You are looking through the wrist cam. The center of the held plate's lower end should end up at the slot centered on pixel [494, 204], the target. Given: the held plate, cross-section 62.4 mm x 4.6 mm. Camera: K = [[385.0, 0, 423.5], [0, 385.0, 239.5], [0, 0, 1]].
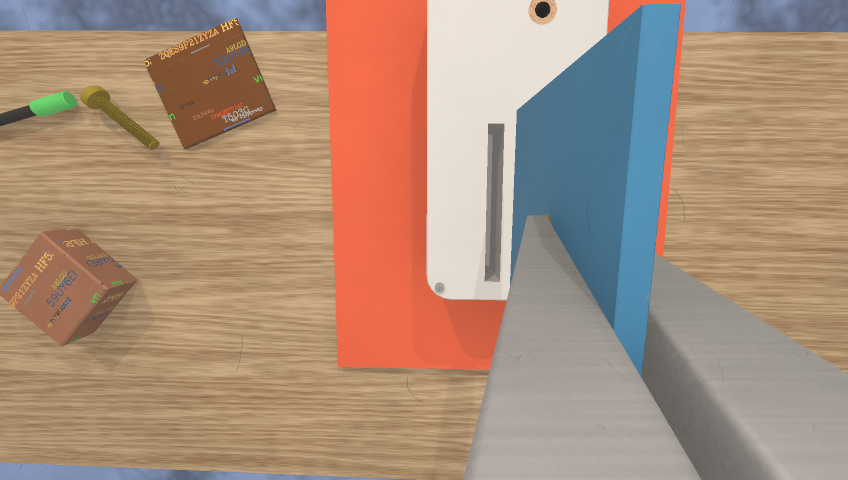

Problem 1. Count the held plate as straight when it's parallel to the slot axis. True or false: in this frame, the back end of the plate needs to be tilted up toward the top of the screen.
True

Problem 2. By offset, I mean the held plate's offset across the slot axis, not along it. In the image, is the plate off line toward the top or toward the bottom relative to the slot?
Toward the top

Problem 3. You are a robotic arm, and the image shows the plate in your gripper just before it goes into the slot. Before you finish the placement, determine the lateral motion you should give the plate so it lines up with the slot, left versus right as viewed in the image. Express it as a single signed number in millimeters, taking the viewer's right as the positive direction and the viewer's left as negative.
-6 mm

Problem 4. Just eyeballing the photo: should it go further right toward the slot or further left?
It should go further left.
